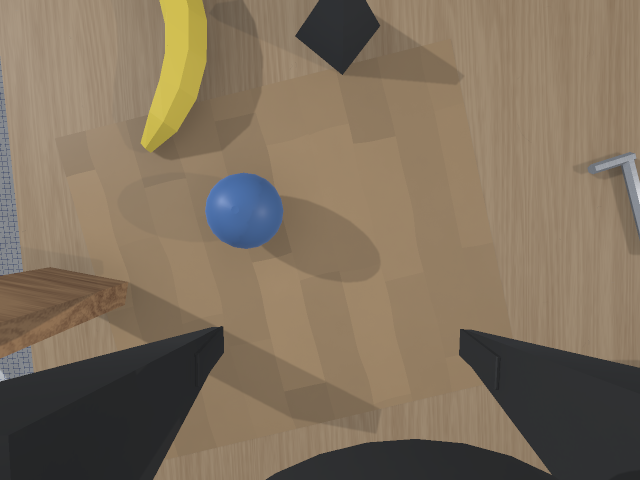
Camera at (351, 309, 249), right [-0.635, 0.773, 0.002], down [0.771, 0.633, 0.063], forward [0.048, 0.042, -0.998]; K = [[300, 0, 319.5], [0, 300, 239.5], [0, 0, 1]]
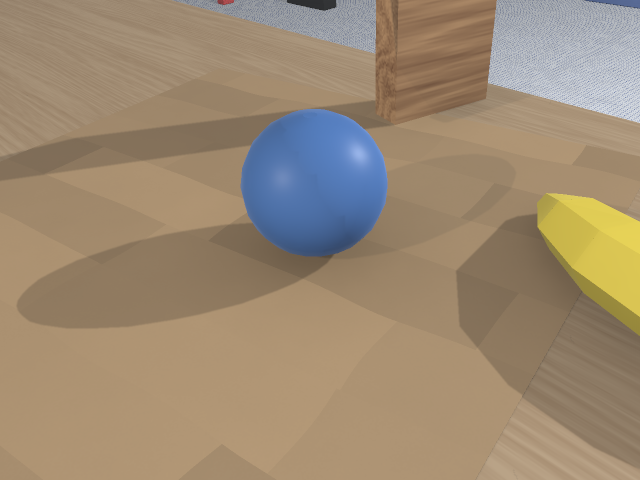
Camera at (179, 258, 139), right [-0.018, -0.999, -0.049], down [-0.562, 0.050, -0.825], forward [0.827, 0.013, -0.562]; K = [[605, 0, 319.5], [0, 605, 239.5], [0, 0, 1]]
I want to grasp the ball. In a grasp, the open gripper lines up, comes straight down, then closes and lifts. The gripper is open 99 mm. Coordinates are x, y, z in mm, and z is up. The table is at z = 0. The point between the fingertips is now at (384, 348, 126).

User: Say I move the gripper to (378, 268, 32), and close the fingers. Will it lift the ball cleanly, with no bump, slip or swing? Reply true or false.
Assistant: true
